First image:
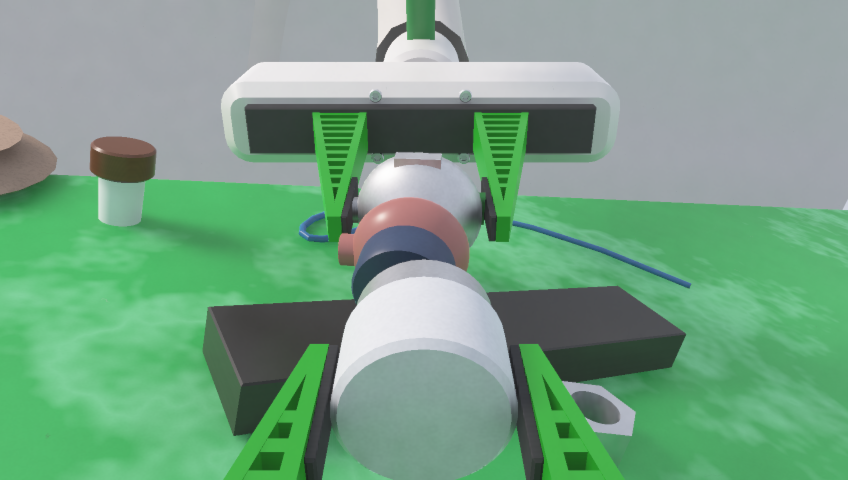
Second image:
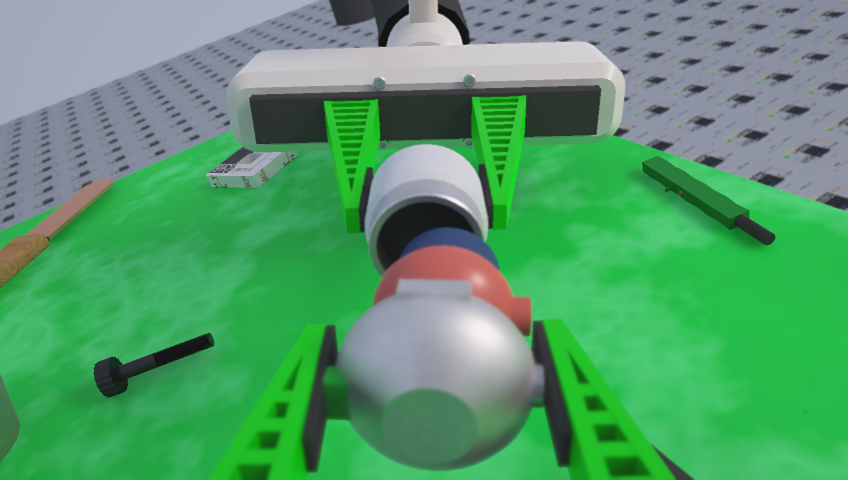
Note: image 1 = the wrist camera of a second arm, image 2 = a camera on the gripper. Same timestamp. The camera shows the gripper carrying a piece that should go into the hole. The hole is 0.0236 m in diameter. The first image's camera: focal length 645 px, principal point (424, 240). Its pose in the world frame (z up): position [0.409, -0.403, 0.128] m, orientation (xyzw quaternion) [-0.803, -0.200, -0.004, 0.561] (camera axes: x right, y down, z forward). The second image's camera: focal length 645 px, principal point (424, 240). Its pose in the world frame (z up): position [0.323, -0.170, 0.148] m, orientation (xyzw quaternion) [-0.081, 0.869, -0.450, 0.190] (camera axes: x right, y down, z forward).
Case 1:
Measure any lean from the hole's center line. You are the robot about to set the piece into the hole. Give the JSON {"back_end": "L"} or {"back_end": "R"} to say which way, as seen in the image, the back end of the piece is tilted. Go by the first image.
{"back_end": "R"}

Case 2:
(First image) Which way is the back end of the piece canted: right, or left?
It's canted right.

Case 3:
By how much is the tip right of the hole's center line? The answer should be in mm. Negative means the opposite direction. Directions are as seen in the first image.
-5

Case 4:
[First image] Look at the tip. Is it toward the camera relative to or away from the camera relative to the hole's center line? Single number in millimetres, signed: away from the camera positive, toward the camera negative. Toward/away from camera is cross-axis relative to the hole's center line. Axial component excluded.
1

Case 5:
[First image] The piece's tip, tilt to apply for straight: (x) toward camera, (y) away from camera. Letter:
x
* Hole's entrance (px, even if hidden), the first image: (424, 319)
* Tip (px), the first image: (401, 293)
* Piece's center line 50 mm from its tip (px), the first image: (422, 196)
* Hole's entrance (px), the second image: (426, 247)
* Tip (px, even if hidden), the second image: (448, 271)
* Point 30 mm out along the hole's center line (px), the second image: (427, 320)
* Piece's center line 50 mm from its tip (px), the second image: (429, 422)
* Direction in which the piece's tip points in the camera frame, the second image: [0.09, -0.43, 0.90]
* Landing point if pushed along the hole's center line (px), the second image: (447, 248)
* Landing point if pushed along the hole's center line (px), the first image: (400, 320)
